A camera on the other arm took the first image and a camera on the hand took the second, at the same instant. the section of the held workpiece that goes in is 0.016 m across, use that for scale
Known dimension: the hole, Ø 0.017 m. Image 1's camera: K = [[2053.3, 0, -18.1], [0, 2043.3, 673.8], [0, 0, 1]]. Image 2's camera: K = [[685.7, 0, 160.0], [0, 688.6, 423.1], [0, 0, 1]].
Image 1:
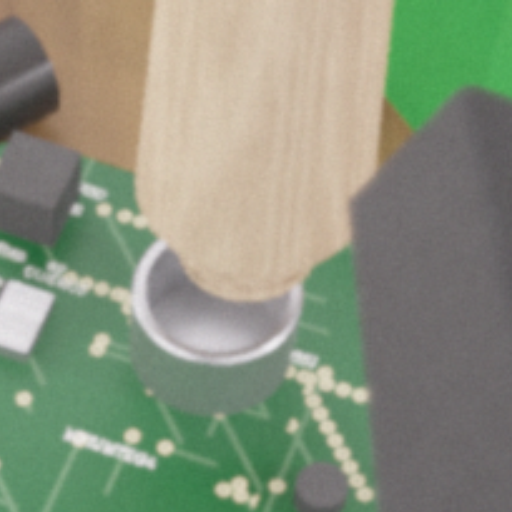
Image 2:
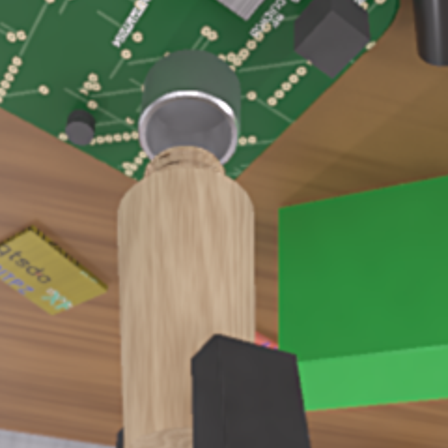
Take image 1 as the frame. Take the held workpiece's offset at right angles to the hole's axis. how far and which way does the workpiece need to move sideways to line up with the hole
2.7 mm left

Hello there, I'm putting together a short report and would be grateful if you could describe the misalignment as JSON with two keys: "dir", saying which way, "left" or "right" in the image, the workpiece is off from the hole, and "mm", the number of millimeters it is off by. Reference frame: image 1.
{"dir": "right", "mm": 2.7}

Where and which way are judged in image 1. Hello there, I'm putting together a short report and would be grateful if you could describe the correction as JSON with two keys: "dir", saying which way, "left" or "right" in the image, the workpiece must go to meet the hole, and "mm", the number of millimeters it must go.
{"dir": "left", "mm": 2.7}

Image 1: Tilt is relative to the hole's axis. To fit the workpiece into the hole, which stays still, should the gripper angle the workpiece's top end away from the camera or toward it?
Angle the top end 4.0 degrees toward the camera.

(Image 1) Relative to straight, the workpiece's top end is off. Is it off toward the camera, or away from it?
away
